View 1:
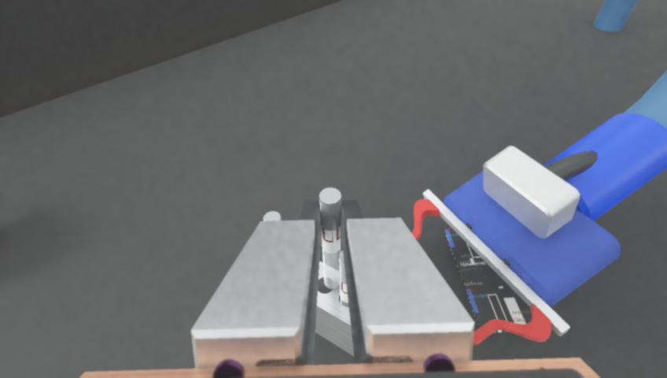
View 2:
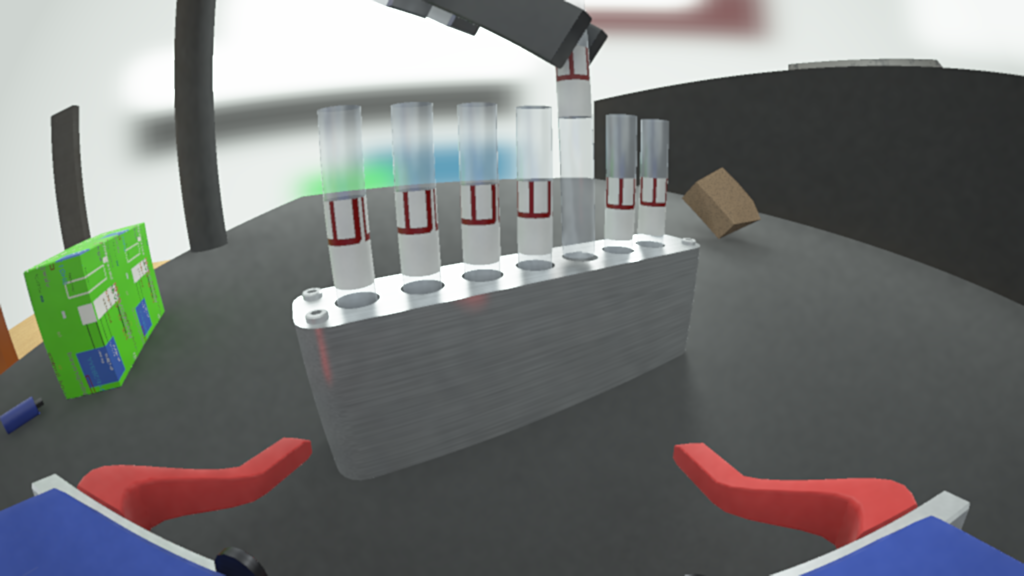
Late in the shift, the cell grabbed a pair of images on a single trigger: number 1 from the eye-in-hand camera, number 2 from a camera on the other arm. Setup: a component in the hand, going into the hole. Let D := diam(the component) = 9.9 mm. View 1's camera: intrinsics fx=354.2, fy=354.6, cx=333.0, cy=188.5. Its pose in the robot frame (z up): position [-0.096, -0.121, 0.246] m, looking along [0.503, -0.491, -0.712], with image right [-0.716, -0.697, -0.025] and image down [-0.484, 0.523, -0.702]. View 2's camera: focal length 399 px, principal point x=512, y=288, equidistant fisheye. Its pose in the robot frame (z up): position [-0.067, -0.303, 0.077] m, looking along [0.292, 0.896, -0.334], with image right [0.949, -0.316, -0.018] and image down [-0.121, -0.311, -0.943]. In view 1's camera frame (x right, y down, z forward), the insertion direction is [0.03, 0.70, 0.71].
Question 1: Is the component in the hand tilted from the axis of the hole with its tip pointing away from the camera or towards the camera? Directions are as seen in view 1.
away
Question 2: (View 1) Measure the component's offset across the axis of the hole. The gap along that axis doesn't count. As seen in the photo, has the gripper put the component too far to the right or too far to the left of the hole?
It has put it too far to the right.
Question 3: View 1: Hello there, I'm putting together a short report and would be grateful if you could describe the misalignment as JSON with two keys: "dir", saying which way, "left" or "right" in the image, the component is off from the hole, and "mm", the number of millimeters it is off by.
{"dir": "right", "mm": 4.7}
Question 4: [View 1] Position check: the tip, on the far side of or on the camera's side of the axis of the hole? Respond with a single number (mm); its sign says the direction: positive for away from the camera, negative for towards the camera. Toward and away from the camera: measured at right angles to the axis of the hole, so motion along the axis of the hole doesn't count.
0.7
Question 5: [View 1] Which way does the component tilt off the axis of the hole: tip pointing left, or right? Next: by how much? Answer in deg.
left, 1°
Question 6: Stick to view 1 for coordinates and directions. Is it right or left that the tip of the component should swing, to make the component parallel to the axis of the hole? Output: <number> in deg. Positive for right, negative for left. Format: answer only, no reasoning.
1
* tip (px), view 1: x=332, y=282
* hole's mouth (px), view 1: x=325, y=285
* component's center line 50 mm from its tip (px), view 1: x=331, y=236
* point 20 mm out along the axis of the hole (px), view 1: x=323, y=268
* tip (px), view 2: x=578, y=254
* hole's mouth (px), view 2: x=580, y=256
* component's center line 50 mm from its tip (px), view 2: x=573, y=87
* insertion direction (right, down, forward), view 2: [0.02, 0.94, 0.33]
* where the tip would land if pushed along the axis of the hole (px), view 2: x=578, y=260
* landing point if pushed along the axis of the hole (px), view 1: x=332, y=283
